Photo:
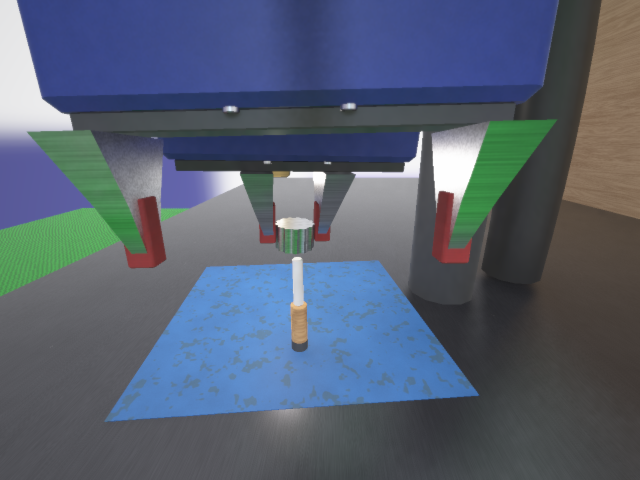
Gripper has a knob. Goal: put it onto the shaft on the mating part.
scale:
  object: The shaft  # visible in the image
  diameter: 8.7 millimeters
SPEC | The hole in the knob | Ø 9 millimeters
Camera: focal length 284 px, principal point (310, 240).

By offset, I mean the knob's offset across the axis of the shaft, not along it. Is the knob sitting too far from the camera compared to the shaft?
No

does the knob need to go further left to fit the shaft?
no

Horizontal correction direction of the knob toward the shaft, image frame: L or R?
R
